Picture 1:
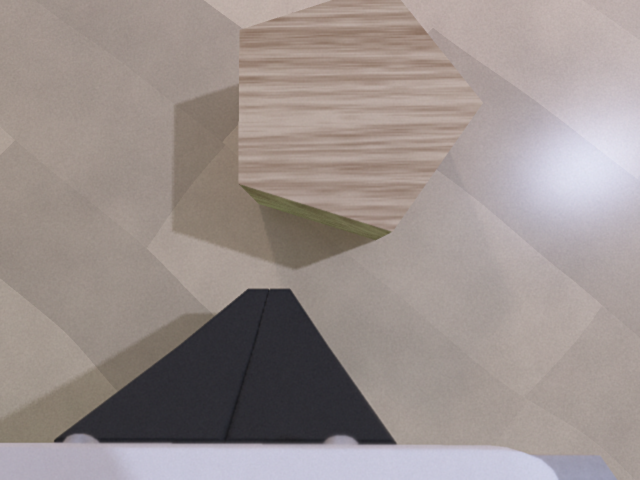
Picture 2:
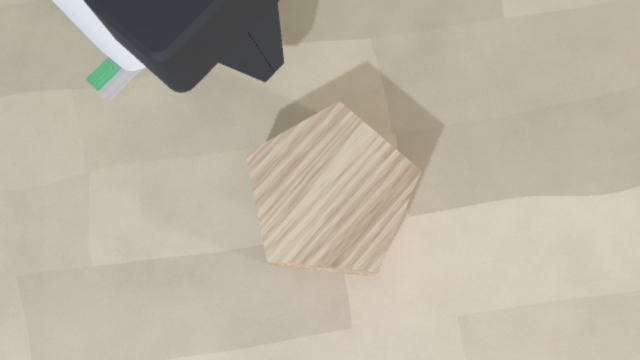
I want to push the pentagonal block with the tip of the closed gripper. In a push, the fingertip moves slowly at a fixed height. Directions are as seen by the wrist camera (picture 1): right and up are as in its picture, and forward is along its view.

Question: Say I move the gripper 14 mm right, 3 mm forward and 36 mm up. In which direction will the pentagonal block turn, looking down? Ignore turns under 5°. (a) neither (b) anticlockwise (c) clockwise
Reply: a

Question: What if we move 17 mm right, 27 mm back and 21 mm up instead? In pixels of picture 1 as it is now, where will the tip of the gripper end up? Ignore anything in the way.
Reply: (333, 216)

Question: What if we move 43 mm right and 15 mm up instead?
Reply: (423, 241)

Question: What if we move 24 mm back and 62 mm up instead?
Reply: (255, 23)

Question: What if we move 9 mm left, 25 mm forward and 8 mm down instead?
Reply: (254, 308)
